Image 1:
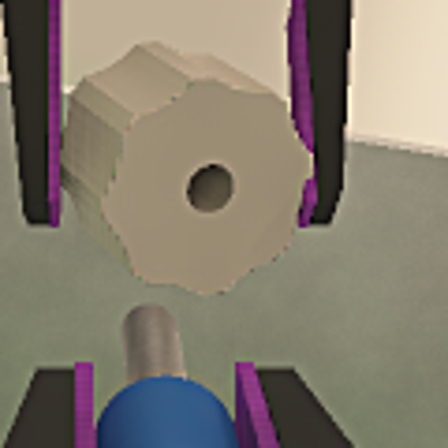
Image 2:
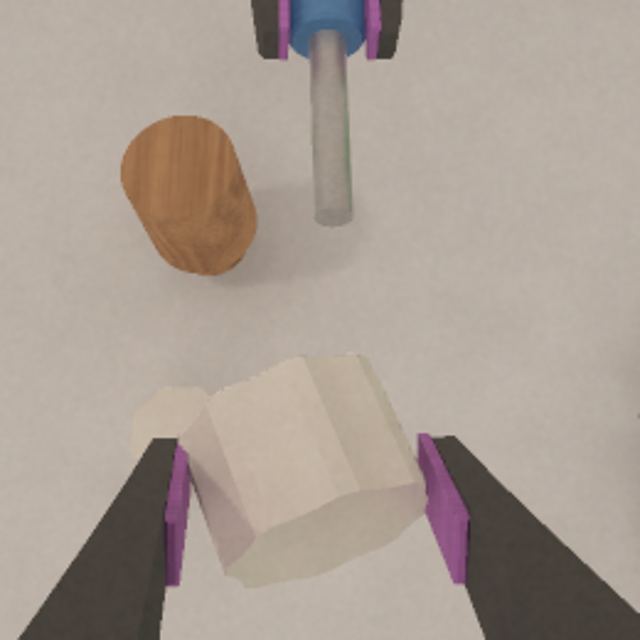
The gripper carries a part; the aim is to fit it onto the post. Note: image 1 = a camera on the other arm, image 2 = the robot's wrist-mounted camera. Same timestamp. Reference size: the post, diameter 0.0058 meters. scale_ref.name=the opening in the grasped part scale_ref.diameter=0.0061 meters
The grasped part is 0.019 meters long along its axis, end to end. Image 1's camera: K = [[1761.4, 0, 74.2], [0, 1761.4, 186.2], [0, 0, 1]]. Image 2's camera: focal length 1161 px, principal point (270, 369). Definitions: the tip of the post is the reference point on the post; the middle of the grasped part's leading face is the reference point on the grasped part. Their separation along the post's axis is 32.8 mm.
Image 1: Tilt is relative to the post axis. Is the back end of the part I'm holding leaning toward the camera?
Yes.
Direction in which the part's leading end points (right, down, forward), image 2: [-0.34, -0.83, 0.43]
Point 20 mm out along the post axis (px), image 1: (142, 278)
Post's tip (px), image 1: (149, 330)
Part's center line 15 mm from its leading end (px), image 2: (321, 512)
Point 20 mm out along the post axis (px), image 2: (338, 342)
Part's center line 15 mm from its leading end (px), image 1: (163, 153)
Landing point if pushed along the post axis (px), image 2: (276, 191)
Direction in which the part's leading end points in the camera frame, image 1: [0.33, 0.30, -0.90]
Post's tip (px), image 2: (333, 217)
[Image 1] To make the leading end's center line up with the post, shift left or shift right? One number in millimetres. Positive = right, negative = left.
-10.2
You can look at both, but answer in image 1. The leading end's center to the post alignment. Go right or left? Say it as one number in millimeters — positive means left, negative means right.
+10.2
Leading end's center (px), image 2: (279, 410)
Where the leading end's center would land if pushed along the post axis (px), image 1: (234, 259)
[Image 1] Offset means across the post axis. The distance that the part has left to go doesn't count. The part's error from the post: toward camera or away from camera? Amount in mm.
Toward camera, 5.3 mm.
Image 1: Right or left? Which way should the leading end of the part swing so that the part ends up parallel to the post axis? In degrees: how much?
Left, 17°
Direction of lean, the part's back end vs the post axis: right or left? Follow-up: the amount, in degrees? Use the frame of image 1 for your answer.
Left, 17°
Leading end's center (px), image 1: (210, 189)
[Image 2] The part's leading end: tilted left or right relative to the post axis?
Left
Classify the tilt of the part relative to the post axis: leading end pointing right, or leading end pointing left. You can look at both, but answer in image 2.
Left
